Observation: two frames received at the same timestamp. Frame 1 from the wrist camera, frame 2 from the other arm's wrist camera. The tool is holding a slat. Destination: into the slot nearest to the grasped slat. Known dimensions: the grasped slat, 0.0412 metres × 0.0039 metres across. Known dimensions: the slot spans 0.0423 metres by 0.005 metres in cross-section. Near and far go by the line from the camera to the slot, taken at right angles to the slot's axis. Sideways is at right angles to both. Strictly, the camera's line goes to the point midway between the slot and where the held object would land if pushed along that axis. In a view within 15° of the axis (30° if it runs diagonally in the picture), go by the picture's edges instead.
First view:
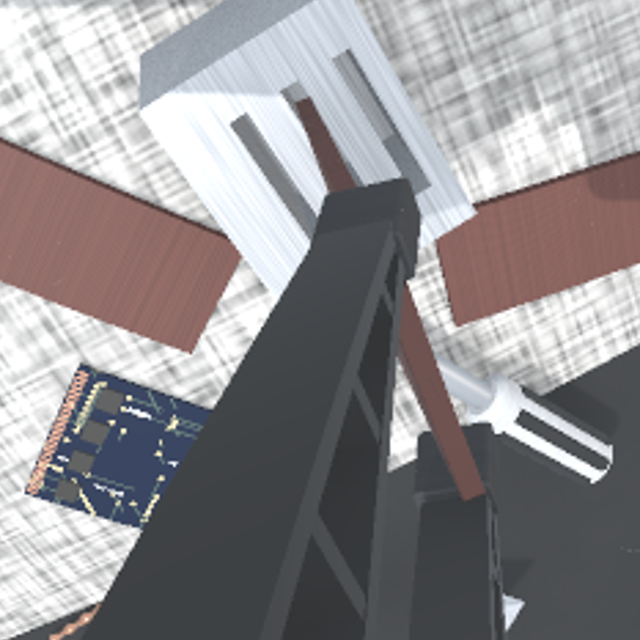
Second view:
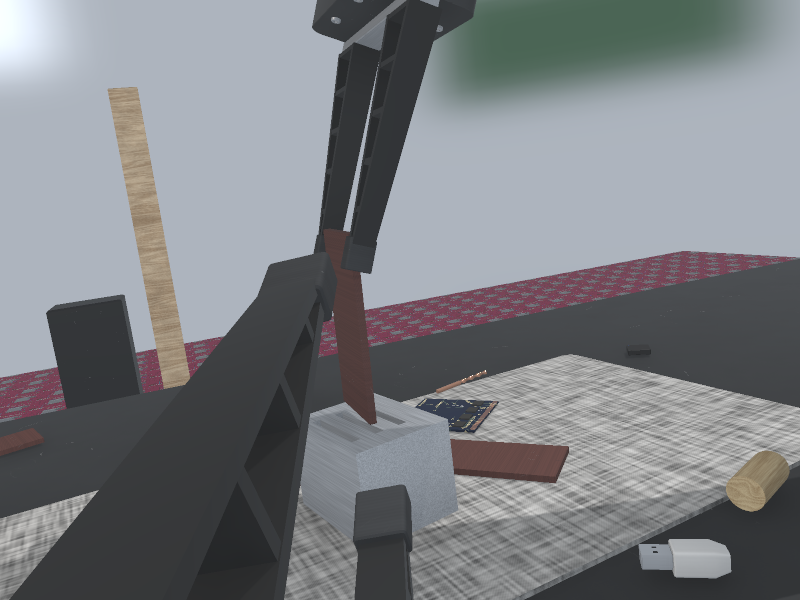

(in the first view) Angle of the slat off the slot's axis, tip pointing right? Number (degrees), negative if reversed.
0
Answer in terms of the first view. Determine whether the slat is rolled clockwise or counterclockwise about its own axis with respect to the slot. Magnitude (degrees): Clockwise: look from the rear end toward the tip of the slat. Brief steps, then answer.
Across its tip, its midline runs from [323, 179] to [338, 173]
Matched to the slot, that would run from [324, 181] to [338, 172]
So it's rolled about 12° clockwise
So: 12° clockwise
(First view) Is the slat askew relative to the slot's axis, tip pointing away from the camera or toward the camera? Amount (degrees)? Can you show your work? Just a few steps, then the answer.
If it were straight, the slat would be seen about 25° from end-on
It's seen about 22° from end-on
Its rear end leans 25 - 22 = 3° toward the camera, so its tip points away from the camera
So: 3° away
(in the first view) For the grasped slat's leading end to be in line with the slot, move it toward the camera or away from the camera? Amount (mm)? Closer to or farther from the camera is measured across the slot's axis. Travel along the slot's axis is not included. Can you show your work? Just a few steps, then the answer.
The first view: tip at [331, 176], slot at [333, 155]
The second view: tip at [359, 411], slot at [358, 422]
Let g be the gap along the axis, d the offset away from the first view's camera, and s the offset to the right in the first view
s ≈ -2.8 mm
In the first view it looks 4.2 mm out along the axis: 0.4 g + 0.91 d + 0.01 s = 4.2
In the second view it looks 5.4 mm out along the axis: 0.94 g + 0.31 d - 0.13 s = 5.4
Solving: g = 4.5 mm, d = 2.7 mm
So: 2.7 mm toward
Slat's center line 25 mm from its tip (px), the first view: [349, 217]
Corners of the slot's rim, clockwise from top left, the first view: [279, 91], [298, 79], [384, 215], [367, 225]
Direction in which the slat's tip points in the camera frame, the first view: [-0.30, -0.35, 0.89]
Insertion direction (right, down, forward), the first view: [-0.32, -0.39, 0.86]
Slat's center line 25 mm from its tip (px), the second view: [354, 366]
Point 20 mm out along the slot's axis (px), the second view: [353, 386]
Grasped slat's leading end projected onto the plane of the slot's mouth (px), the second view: [360, 419]
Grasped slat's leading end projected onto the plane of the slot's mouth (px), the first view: [327, 169]
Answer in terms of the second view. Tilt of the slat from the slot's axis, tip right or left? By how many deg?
1° left
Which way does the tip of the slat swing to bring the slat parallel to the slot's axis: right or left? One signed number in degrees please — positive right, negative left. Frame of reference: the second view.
1
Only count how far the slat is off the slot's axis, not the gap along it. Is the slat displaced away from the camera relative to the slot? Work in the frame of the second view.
Yes
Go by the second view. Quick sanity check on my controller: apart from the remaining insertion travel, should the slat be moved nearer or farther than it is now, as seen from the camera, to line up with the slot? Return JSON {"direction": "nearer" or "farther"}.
{"direction": "nearer"}
